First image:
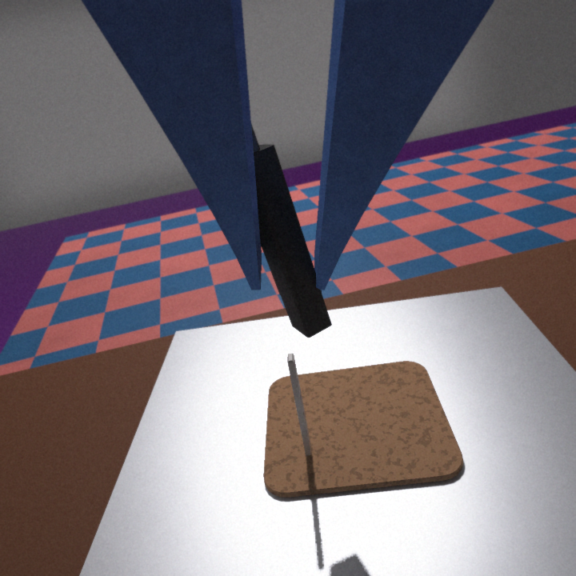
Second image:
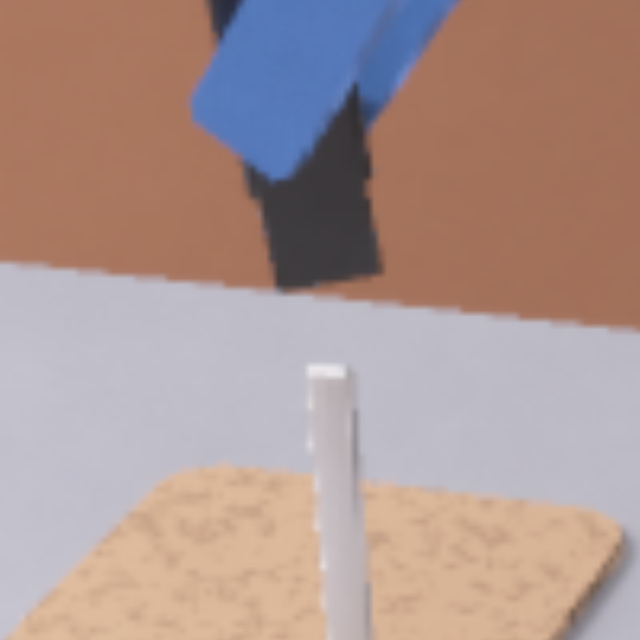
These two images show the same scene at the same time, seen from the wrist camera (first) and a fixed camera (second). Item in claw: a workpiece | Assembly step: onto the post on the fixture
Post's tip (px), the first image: (290, 356)
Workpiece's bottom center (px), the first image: (311, 326)
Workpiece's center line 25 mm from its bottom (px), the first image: (287, 256)
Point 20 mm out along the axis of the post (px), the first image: (280, 302)
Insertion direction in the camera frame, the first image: [0.16, 0.88, 0.45]
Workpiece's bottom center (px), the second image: (327, 265)
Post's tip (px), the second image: (329, 367)
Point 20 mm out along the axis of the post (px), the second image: (316, 200)
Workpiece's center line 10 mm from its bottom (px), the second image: (312, 188)
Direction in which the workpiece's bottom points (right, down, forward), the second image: [0.10, 0.84, 0.54]
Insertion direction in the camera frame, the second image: [0.02, 0.91, 0.42]
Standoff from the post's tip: 8 mm
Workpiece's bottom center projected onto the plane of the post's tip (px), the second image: (332, 334)
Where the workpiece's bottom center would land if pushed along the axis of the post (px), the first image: (315, 347)
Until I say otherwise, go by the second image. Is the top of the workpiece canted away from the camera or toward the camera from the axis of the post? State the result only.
Toward
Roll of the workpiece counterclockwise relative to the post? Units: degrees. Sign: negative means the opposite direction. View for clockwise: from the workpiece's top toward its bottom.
27
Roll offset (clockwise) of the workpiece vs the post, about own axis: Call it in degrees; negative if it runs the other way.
-27
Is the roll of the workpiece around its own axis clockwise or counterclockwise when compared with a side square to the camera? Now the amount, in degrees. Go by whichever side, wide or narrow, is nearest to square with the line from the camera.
Hard to tell from this view: somewhere between 16° clockwise and 12° counterclockwise. I'd look again from closer, or from another side.
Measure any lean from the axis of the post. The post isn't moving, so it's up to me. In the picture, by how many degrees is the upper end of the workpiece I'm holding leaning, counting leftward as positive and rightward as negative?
6°
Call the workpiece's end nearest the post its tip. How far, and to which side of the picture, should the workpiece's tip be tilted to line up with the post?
6° to the left
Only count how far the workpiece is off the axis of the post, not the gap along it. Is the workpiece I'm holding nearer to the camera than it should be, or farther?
It's farther than it should be.
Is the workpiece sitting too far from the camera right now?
Yes
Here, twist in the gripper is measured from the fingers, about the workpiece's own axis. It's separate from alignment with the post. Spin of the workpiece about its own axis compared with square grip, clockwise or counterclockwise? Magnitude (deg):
26° counterclockwise
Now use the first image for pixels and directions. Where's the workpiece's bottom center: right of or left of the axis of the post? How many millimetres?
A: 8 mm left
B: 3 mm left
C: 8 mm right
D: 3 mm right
C
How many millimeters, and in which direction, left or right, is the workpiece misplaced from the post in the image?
8 mm, right
